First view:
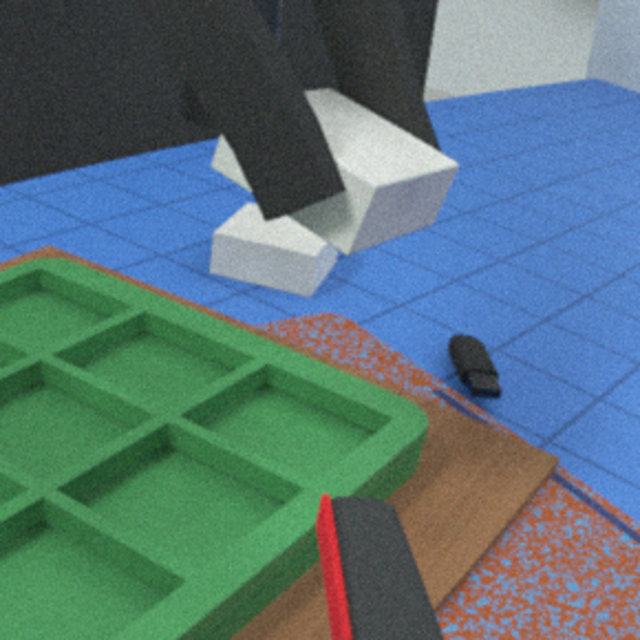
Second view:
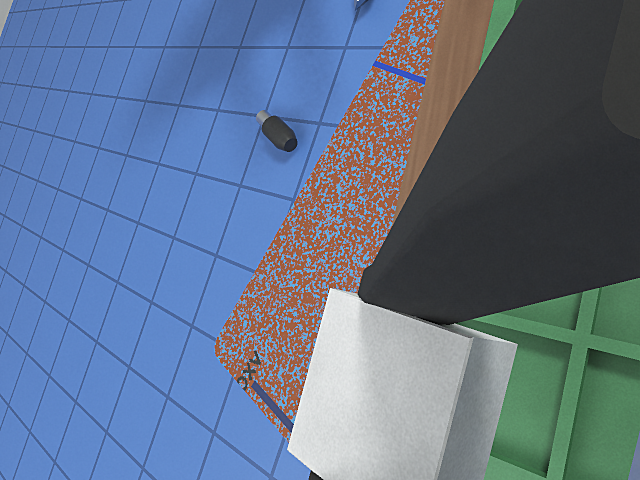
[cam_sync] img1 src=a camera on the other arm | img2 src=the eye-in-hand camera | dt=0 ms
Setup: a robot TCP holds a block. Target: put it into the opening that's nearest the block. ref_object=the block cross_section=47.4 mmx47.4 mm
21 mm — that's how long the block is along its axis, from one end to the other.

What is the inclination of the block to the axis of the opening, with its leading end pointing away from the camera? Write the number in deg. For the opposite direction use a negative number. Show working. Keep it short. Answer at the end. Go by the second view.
Leading end at (416, 401)
20 mm back along its center line: (367, 401)
If it were straight, that would be at (382, 406)
The difference has a component of 15.3 px away from the camera
At about 3.59 px/mm, that's 15.3 / 3.59 = 4.3 mm
Its back end leans asin(4.3 / 20) = 12° that way, so its leading end points towards the camera
Answer: -12
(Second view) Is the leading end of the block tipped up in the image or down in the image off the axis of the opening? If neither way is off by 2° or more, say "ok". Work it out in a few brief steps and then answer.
Leading end at (416, 401)
20 mm back along its center line: (367, 401)
If it were straight, that would be at (382, 406)
The difference has a component of 6.5 px up in the image
At about 4.34 px/mm, that's 6.5 / 4.34 = 1.5 mm
Its back end leans asin(1.5 / 20) = 4° that way, so its leading end points down in the image
Answer: down
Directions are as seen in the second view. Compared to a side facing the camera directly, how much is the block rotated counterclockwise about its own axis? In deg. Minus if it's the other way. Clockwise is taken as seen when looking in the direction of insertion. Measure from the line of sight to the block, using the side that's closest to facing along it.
-22
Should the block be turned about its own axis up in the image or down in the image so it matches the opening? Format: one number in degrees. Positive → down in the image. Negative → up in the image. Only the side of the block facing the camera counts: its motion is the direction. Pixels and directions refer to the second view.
-3
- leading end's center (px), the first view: (325, 196)
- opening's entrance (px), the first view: (289, 416)
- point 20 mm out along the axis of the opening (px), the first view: (298, 360)
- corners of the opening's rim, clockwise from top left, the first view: (178, 415), (267, 363), (394, 418), (314, 481)
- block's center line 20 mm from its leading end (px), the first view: (349, 133)
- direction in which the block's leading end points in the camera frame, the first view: [-0.26, 0.73, 0.64]
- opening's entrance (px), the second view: (492, 388)
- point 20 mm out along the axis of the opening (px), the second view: (476, 390)
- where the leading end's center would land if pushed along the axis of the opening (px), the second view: (491, 391)
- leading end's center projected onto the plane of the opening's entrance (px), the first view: (291, 415)
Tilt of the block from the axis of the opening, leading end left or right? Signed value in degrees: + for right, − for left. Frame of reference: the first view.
-12
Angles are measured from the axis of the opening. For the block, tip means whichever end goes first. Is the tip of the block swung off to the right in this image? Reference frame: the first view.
No.
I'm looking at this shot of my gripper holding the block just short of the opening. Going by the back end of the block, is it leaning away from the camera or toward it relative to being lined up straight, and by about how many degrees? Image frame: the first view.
Toward the camera, 5°
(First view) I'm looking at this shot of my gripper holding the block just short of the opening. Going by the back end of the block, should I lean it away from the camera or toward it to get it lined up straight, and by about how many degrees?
Away from the camera, 5°
